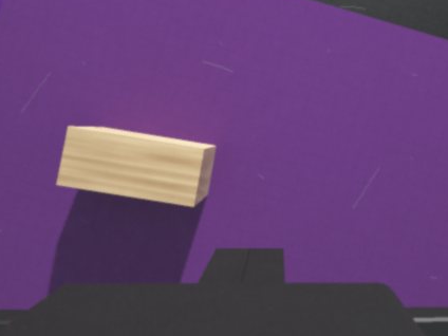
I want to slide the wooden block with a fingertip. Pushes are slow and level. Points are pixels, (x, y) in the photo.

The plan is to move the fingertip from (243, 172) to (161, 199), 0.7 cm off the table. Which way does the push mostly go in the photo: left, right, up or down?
left

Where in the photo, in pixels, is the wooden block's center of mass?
(144, 163)

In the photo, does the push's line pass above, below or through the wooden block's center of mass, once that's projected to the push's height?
Below it

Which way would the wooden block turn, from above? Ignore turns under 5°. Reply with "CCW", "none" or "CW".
CW
